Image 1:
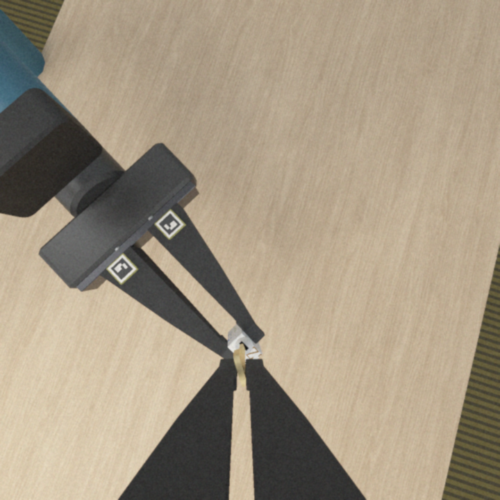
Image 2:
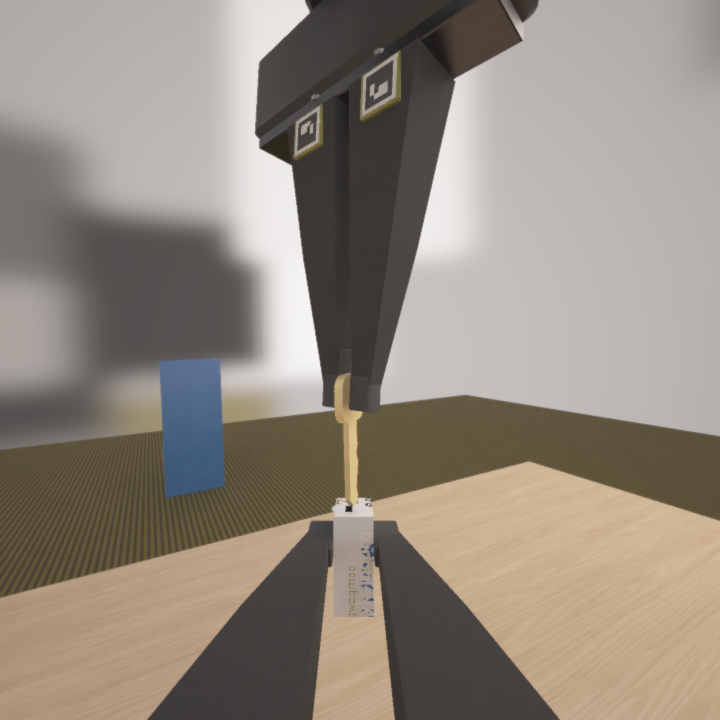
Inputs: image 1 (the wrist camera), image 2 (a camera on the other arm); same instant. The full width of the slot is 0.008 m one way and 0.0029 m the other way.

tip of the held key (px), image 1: [242, 348]
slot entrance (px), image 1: [243, 345]
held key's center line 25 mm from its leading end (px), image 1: [242, 357]
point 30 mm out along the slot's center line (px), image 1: [246, 362]
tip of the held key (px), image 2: [352, 504]
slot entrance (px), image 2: [348, 508]
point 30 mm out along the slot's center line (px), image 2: [349, 431]
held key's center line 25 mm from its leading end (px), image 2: [350, 442]
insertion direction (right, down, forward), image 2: [0.00, 1.00, -0.06]
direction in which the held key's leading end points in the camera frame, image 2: [0.02, 1.00, 0.07]
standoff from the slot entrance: 1.7 mm
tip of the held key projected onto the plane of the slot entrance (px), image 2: [352, 508]
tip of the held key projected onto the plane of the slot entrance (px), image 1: [242, 347]

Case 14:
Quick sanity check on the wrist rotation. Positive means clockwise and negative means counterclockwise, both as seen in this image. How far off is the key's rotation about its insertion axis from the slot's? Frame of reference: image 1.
26°

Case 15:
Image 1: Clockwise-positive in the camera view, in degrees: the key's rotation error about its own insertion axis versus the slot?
26°

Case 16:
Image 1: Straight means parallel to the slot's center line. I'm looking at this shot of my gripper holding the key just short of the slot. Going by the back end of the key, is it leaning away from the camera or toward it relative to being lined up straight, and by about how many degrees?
Toward the camera, 7°

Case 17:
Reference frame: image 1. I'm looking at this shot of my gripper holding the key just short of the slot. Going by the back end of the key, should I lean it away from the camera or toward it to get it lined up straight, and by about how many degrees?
Away from the camera, 7°

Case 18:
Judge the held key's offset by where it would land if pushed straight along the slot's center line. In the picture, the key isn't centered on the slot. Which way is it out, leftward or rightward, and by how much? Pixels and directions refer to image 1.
Leftward, 1.0 mm

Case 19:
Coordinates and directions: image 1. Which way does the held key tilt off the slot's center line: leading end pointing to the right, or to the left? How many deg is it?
right, 3°

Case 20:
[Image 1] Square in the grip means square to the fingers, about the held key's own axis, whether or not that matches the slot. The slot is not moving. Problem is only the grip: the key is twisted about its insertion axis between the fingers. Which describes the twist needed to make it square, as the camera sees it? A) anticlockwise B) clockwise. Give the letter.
B

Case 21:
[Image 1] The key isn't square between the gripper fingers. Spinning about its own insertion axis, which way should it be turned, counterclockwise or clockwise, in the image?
clockwise
